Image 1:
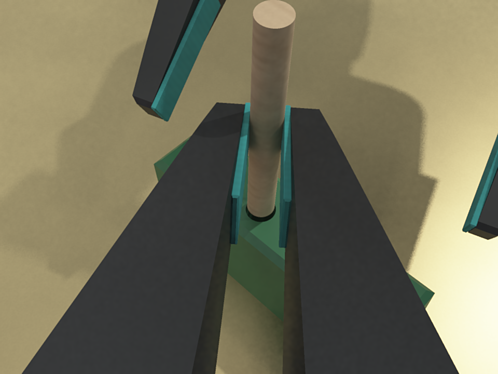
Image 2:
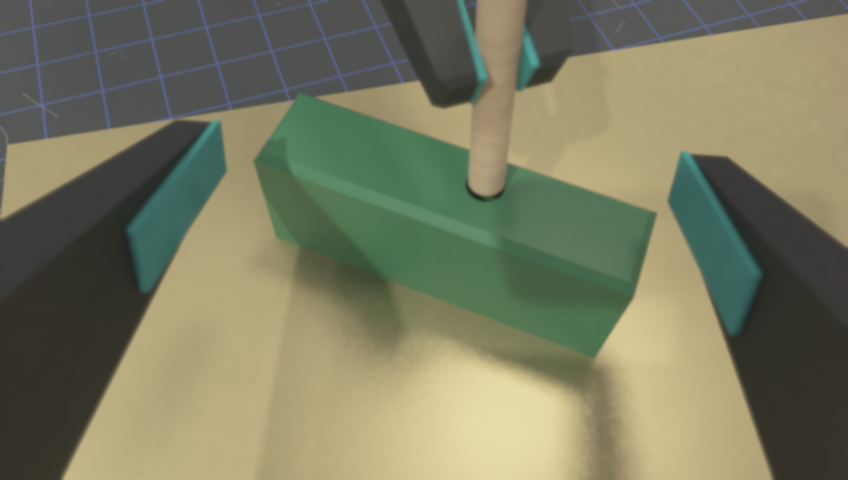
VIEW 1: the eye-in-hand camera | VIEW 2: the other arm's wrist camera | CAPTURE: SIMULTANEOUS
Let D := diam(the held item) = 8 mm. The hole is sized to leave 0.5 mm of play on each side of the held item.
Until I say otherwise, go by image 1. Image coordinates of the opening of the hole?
[260, 209]
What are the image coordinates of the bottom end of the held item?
[260, 205]
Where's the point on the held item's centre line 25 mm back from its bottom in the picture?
[264, 154]
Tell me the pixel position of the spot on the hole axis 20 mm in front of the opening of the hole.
[260, 167]
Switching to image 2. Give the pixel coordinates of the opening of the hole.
[485, 185]
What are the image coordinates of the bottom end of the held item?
[486, 181]
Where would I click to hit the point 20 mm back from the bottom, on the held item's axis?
[491, 118]
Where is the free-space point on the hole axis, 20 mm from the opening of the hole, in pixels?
[495, 126]
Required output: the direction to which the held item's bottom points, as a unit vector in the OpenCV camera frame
[0.02, 0.55, 0.84]
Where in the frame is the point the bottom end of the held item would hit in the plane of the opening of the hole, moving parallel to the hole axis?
[485, 186]
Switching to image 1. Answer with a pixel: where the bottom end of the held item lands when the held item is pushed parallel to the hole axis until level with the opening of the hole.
[260, 208]
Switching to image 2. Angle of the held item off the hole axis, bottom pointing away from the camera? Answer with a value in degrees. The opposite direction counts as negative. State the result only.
-1.4
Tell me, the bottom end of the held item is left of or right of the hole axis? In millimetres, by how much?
0.1 mm right
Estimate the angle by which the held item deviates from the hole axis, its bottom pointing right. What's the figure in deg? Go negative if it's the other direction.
+3.3
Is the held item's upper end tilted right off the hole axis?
no
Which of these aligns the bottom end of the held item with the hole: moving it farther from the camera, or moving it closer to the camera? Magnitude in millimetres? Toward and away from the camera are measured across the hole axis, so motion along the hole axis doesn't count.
0.1 mm farther
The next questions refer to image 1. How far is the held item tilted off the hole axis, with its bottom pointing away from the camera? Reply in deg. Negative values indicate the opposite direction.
+2.9
